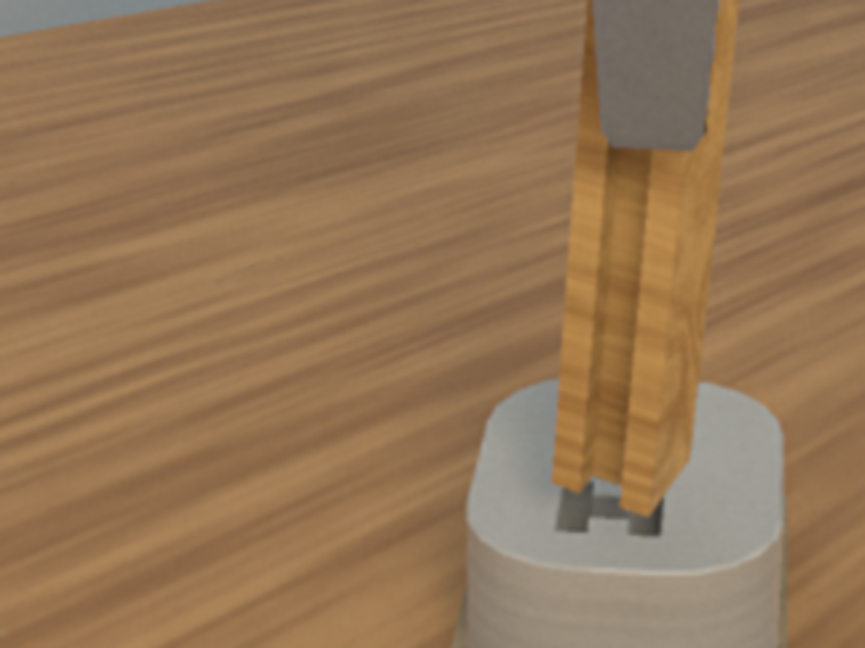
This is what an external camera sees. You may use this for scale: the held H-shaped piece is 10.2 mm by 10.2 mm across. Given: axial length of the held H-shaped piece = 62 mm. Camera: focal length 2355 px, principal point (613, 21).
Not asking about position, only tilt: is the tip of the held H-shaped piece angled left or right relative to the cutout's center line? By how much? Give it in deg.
Left, 3.0 degrees
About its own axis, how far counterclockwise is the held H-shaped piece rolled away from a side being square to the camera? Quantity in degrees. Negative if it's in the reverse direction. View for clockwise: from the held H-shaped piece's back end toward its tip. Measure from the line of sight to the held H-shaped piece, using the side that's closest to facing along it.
-21.3
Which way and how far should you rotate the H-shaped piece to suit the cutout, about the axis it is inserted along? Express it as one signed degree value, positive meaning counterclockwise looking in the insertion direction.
+20.3°
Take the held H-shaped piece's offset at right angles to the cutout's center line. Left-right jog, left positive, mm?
1 mm
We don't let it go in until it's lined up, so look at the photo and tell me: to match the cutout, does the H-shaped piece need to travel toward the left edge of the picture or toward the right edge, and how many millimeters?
Toward the left edge, 1 mm
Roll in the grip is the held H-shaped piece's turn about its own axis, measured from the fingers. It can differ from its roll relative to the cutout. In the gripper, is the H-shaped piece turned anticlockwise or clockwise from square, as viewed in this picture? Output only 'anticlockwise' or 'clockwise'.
clockwise
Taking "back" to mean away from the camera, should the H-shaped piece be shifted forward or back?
back
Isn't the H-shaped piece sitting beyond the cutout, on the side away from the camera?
No
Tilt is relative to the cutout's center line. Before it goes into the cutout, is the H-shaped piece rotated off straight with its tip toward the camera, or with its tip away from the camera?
It's rotated with its tip away from the camera.
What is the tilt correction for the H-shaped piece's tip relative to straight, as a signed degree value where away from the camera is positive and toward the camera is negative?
-8.4°
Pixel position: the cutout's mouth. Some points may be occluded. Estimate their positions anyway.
(611, 506)
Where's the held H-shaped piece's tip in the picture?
(621, 473)
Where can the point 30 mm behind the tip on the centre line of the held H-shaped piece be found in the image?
(645, 209)
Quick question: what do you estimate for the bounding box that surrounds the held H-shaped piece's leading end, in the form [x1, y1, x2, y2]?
[552, 433, 689, 516]
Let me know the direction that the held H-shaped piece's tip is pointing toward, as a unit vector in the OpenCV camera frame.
[-0.07, 0.89, 0.45]
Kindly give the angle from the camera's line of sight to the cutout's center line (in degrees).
60.3 degrees
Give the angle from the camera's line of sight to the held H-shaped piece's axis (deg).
52.7 degrees
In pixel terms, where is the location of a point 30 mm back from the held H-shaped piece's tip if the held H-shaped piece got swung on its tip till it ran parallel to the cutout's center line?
(628, 187)
